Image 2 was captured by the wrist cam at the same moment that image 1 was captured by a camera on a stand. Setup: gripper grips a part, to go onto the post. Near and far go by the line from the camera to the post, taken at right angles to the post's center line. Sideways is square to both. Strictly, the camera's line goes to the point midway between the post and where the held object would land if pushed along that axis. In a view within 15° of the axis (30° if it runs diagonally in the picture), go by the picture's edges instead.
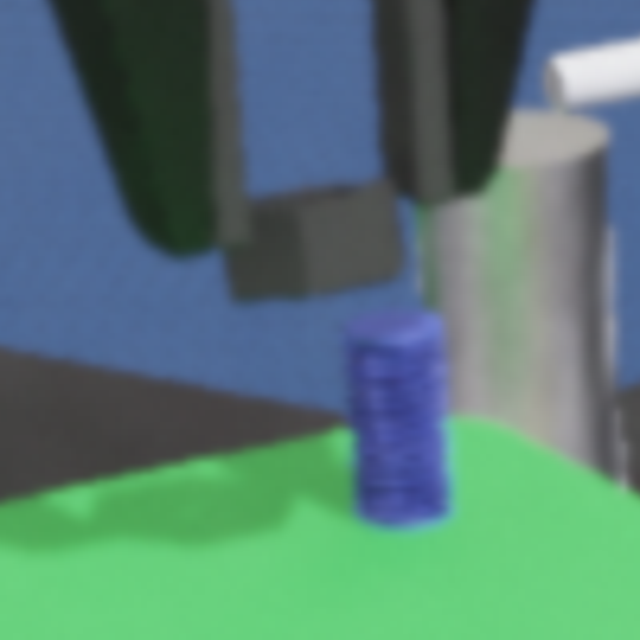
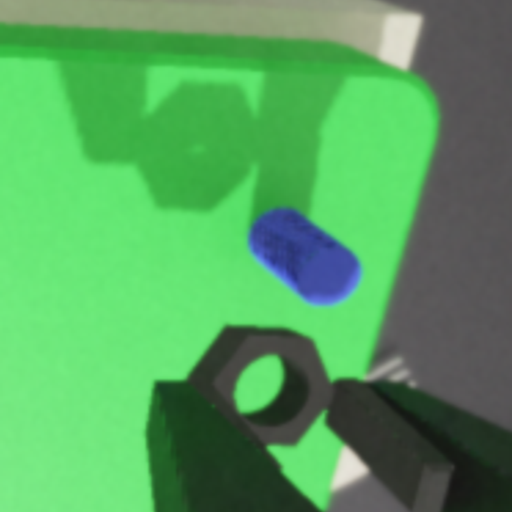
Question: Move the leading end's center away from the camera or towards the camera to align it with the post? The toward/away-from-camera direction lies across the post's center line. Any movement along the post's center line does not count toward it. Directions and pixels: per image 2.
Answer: Away
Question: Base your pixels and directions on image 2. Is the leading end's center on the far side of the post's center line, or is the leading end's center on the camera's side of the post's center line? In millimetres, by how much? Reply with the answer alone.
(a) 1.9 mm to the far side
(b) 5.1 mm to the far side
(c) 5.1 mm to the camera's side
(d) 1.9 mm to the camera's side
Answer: d
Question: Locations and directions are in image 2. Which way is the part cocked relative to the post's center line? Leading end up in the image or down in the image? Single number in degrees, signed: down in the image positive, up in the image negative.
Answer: 9
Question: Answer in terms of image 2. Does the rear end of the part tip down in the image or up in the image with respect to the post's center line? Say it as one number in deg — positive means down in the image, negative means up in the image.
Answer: -9
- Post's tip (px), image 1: (392, 324)
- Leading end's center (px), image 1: (319, 286)
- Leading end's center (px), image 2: (246, 377)
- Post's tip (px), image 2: (330, 277)
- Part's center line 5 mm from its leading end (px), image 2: (272, 391)
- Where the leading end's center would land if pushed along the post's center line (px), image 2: (221, 351)
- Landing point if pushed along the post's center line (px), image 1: (326, 385)
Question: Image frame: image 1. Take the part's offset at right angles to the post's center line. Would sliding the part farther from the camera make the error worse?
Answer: No
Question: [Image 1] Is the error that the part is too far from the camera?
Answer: No
